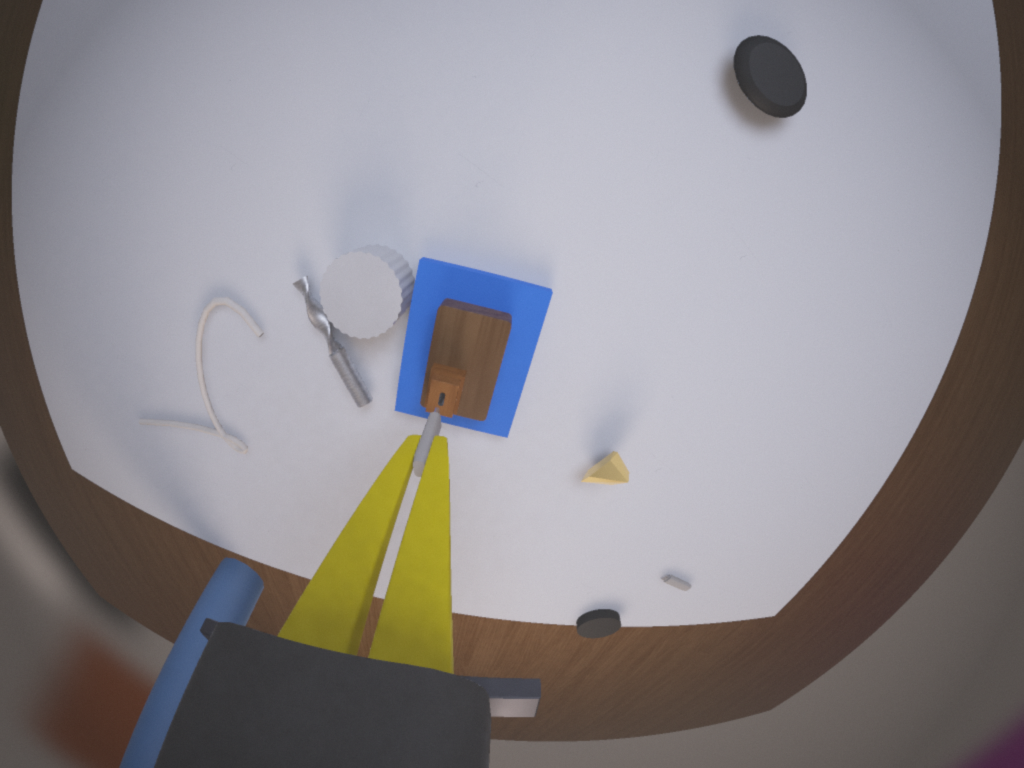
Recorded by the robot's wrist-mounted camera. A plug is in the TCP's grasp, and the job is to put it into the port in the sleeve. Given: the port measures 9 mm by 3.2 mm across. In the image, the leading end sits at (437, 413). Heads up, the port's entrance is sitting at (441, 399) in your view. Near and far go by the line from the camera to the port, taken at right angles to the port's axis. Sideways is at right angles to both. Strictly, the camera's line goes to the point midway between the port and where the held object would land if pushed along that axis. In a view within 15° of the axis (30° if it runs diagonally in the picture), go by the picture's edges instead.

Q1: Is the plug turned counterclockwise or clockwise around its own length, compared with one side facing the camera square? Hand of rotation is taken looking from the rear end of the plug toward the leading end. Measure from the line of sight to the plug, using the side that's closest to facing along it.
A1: Counterclockwise
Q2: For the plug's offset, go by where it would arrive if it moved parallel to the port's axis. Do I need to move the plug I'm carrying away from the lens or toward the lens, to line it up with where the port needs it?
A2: I need to move it toward the lens.
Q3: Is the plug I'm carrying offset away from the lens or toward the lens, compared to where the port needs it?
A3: It's offset away from the lens.
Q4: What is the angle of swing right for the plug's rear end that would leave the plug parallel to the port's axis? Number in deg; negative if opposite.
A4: 0
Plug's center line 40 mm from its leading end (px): (422, 458)
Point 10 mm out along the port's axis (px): (438, 408)
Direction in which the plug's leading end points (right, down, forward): [0.02, -0.46, 0.89]
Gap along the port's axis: 10 mm
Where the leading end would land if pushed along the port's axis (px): (440, 404)
